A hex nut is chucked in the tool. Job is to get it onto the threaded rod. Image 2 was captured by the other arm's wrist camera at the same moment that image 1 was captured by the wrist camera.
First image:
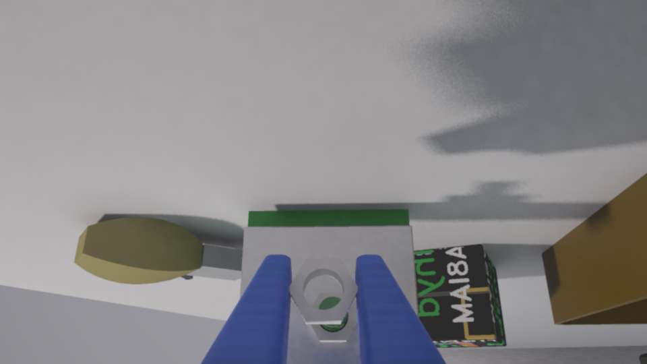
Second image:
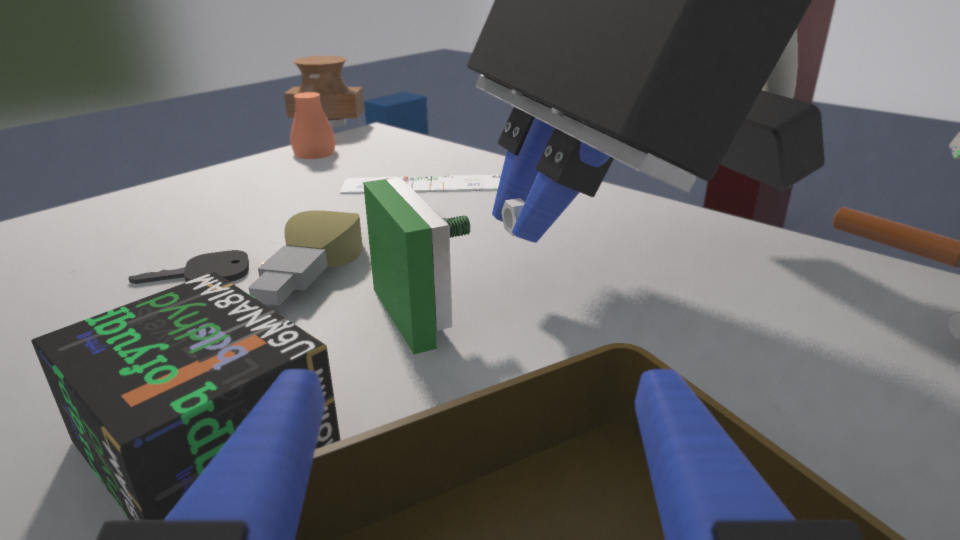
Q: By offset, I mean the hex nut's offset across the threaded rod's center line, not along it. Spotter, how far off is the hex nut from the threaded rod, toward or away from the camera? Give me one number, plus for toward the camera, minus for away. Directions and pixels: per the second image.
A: -2.1 mm
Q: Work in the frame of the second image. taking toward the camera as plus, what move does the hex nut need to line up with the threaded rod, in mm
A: +2.1 mm
